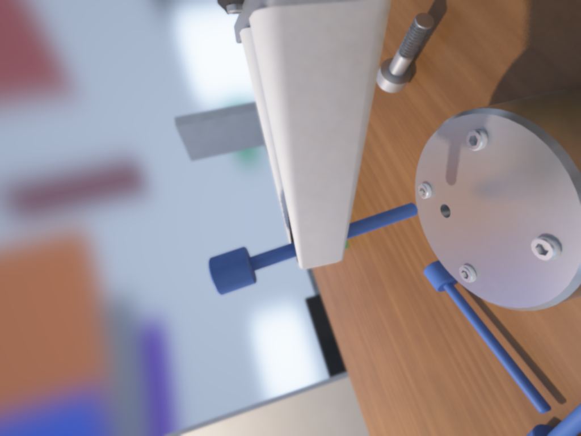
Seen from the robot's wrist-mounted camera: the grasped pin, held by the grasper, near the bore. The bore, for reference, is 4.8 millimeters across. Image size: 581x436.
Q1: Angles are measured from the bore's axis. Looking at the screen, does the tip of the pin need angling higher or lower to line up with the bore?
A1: Lower

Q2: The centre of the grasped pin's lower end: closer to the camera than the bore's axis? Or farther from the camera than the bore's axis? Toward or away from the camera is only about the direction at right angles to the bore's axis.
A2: Closer

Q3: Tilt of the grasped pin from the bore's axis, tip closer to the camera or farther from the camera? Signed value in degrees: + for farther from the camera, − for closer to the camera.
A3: -4

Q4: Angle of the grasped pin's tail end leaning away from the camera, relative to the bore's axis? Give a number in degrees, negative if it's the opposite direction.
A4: 4

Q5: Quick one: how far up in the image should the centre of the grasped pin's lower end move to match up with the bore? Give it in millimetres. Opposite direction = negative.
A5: -3

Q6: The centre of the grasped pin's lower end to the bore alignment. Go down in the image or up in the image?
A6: Down
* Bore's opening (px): (445, 211)
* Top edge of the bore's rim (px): (443, 204)
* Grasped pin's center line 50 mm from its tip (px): (267, 258)
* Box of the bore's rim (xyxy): [440, 204, 450, 217]
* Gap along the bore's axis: 12 mm
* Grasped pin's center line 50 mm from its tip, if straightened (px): (264, 249)
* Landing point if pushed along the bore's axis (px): (447, 199)
